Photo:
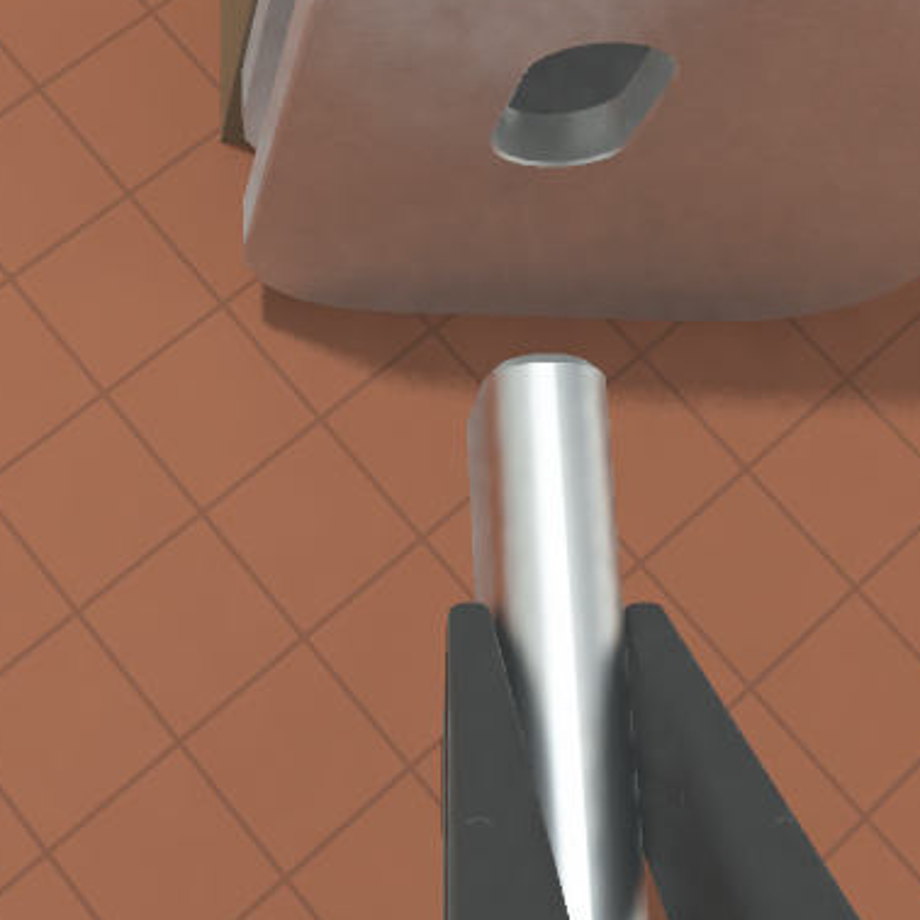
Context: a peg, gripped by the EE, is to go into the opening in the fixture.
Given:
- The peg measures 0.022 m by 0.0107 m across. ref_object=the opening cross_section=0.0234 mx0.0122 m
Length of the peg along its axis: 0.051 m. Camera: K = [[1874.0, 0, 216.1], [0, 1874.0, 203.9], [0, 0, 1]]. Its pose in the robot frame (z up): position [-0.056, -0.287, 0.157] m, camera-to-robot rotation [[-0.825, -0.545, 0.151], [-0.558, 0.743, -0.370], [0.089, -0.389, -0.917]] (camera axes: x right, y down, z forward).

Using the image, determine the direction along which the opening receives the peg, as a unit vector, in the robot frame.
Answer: [0.56, -0.83, 0.00]
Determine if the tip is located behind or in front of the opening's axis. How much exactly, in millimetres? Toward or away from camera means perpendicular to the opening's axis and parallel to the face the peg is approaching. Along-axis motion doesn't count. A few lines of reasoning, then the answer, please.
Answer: Tip at (533, 390), opening at (580, 109)
Gap along the axis ≈ 18.6 mm
Pushed straight in, it lands at (520, 202)
Its miss has a component of 87.8 px away from the viewer
Scale that way ≈ 4.54 px/mm
Offset = 87.8 / 4.54 = 19.3 mm
Answer: 19.3 mm behind
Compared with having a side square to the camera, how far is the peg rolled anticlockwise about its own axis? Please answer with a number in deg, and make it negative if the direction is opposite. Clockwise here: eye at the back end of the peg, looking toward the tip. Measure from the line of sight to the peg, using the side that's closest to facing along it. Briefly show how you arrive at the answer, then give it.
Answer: Across its tip, its midline runs from (487, 390) to (579, 391)
Square to the camera, that would run from (486, 392) to (579, 388)
So it's rolled about 10° clockwise
Answer: -10
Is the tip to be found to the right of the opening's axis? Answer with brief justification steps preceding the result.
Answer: Tip at (533, 390), opening at (580, 109)
Gap along the axis ≈ 18.6 mm
Pushed straight in, it lands at (520, 202)
Its miss has a component of 66.9 px to the left
Scale that way ≈ 11.32 px/mm
Offset = 66.9 / 11.32 = 5.9 mm
Answer: No
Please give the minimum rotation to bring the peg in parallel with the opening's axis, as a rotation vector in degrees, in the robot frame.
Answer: [-1, -1, 1]
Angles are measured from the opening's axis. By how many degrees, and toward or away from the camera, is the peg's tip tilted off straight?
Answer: 2 degrees, away from the camera.
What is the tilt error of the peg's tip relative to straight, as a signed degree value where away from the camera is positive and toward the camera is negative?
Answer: +2°
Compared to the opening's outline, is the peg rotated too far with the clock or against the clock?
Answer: against
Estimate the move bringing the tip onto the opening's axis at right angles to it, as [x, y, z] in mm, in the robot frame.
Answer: [-0.2, -0.2, 20.2]
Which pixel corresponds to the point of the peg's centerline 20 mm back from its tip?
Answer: (546, 610)
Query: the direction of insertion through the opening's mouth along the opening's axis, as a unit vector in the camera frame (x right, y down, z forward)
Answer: [0.00, -0.92, 0.39]
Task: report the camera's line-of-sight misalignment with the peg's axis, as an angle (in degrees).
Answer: 71
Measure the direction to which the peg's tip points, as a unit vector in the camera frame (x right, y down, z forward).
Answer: [0.01, -0.91, 0.42]
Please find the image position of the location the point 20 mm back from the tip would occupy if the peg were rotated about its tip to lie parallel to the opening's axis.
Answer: (548, 612)
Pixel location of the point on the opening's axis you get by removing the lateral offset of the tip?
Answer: (597, 316)
